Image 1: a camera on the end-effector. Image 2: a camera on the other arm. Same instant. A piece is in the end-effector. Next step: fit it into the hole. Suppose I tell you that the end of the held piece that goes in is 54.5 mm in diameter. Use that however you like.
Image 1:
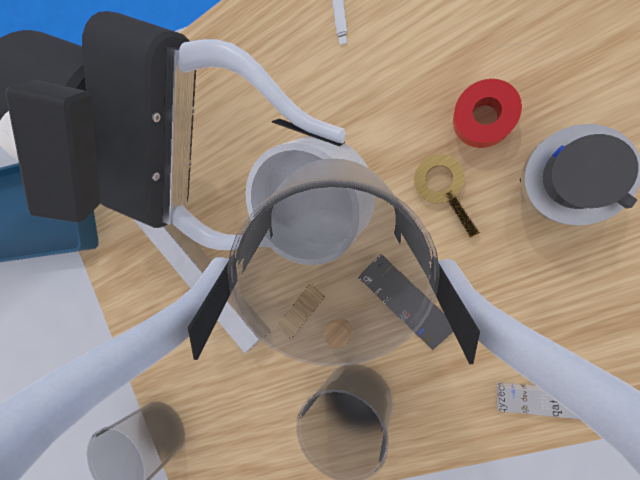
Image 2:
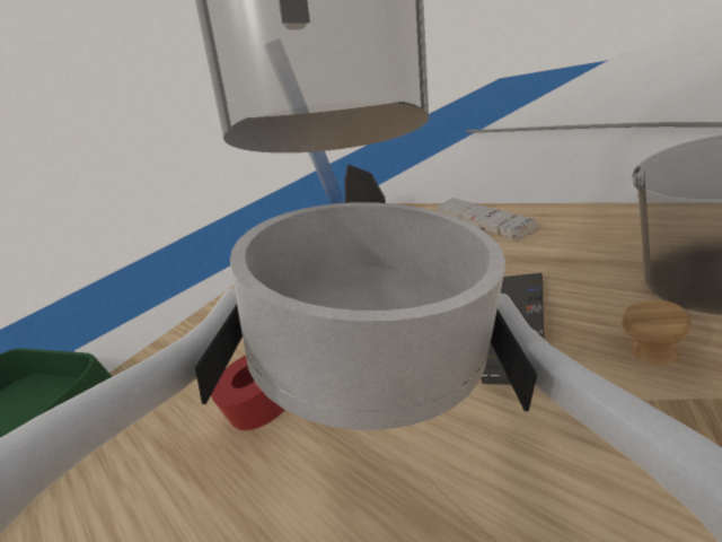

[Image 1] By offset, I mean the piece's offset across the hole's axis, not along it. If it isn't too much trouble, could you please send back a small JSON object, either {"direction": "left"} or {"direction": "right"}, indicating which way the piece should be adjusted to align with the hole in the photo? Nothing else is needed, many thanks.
{"direction": "left"}
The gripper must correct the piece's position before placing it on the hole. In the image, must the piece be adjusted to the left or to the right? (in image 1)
To the left
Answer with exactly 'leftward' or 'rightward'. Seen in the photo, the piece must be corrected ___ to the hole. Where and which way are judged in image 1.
leftward
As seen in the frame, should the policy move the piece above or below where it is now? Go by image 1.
Below
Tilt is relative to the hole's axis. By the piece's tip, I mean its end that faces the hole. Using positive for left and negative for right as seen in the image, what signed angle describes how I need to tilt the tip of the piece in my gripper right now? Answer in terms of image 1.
-22°
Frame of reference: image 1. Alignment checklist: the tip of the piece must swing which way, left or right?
right
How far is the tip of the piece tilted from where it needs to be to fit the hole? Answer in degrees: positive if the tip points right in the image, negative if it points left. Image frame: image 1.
-22°
